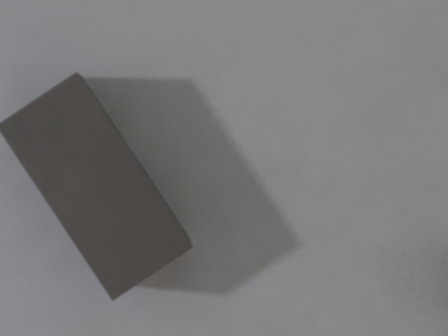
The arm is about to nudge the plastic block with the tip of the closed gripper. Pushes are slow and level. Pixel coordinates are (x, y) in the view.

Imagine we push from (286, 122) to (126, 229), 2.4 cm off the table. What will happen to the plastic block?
It slides, and turns clockwise by about 40° (seen from above).
